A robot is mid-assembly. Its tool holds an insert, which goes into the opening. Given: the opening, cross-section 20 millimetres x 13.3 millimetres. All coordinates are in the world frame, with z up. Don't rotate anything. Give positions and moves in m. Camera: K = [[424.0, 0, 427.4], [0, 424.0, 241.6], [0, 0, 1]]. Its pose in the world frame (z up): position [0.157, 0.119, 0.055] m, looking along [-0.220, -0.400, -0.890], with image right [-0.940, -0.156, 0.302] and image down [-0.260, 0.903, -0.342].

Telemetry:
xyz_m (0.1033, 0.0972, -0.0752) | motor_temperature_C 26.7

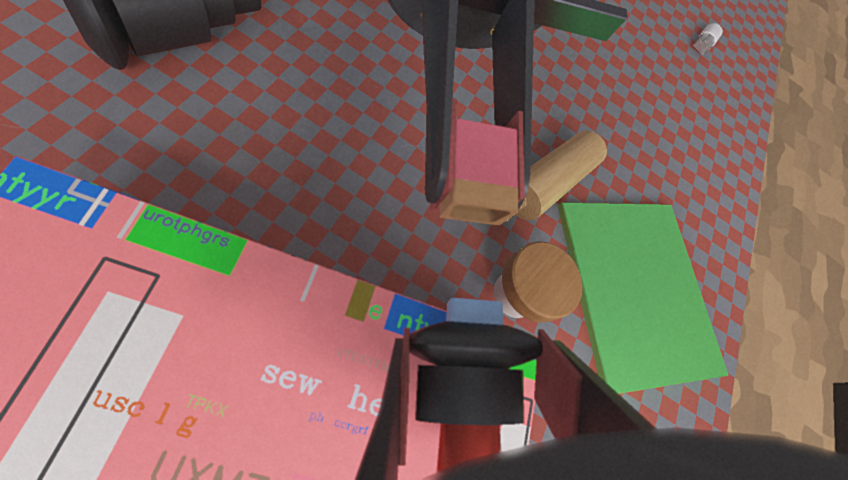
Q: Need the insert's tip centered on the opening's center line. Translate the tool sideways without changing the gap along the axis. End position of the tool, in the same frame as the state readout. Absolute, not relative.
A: (0.1026, 0.0973, -0.0735)
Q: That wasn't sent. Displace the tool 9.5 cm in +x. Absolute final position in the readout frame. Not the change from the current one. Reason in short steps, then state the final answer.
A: Now at (0.1033, 0.0972, -0.0752)
Move by (0.0950, 0.0000, 0.0000)
x: 0.1033 + 0.0950 = 0.1983
y: 0.0972 + 0.0000 = 0.0972
z: -0.0752 + 0.0000 = -0.0752
=> (0.1983, 0.0972, -0.0752)
